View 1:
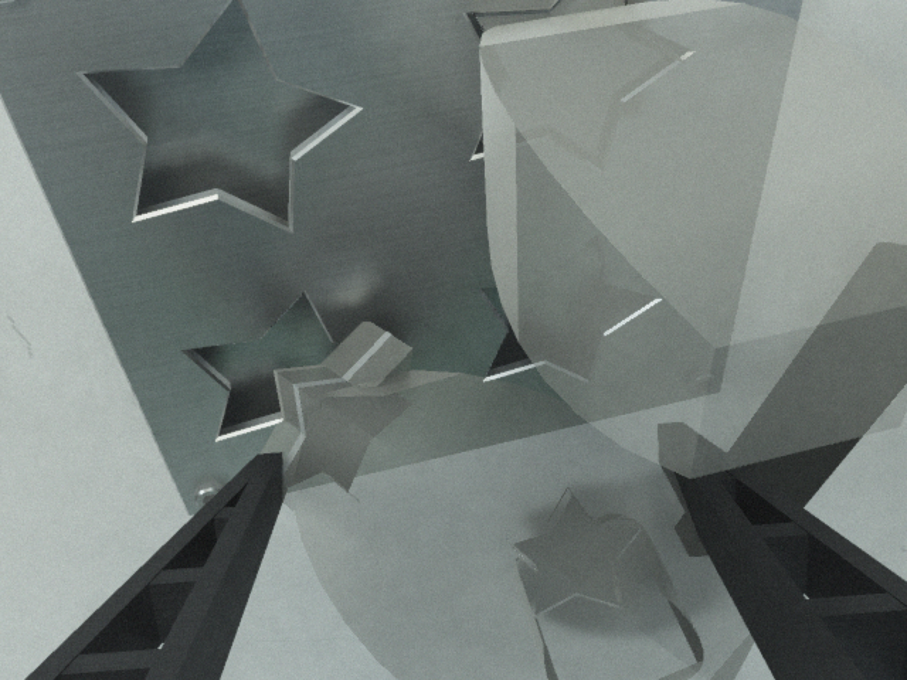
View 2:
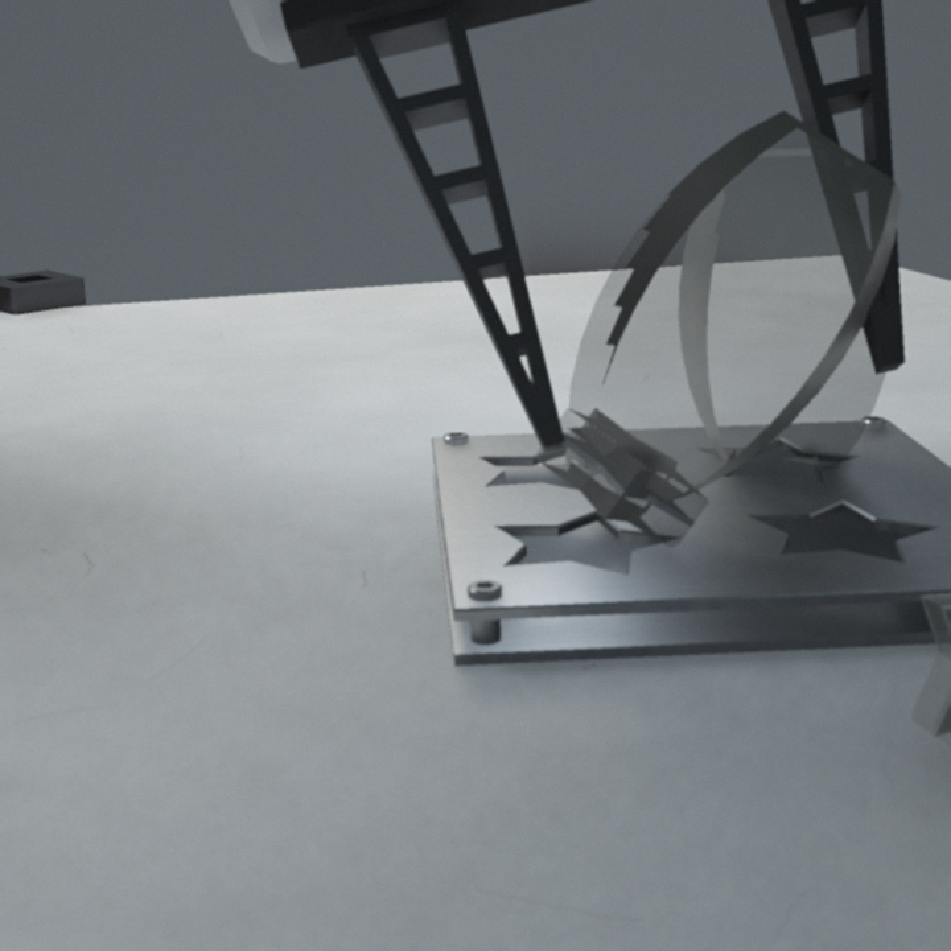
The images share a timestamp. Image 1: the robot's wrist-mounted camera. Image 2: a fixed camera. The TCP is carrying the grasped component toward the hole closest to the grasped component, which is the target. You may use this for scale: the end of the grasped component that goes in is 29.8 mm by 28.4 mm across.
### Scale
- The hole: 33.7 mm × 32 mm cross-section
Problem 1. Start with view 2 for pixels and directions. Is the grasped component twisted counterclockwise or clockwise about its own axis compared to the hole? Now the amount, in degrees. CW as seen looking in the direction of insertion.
Clockwise, 28°

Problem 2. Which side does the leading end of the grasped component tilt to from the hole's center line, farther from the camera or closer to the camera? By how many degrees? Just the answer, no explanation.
Closer, 3°

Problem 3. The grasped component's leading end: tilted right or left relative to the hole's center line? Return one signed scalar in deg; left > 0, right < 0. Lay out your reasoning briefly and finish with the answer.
Leading end at [603, 497]
50 mm back along its center line: [768, 261]
If it were straight, that would be at [605, 215]
The difference has a component of 165.1 px right
At about 5.96 px/mm, that's 165.1 / 5.96 = 27.7 mm
Its rear end leans asin(27.7 / 50) = 34° that way, so its leading end points left
So: 34

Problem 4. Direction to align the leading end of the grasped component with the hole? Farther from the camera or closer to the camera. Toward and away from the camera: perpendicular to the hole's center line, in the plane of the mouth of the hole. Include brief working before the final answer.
View 2: leading end at [603, 497], hole at [580, 541]
View 1: leading end at [321, 404], hole at [289, 378]
Let g be the gap along the axis, d the offset away from view 2's camera, and s the offset to the right in view 2
s ≈ 4.1 mm
In view 2 it looks 7.9 mm out along the axis: 0.94 g + 0.34 d = 7.9
In view 1 it looks 4.9 mm out along the axis: 0.69 g - 0.72 d + 0.05 s = 4.9
Solving: g = 8.0 mm, d = 1.1 mm
So: Closer
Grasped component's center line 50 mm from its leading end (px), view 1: [573, 587]
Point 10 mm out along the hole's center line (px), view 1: [296, 421]
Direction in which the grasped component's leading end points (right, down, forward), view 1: [-0.75, -0.45, 0.49]
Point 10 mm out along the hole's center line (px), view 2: [580, 488]
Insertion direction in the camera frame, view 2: [0.02, 0.96, 0.29]
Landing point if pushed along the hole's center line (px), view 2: [603, 539]
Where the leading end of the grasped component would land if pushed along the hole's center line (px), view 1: [314, 370]

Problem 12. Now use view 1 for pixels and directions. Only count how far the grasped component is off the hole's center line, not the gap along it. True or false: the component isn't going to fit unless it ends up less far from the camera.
False
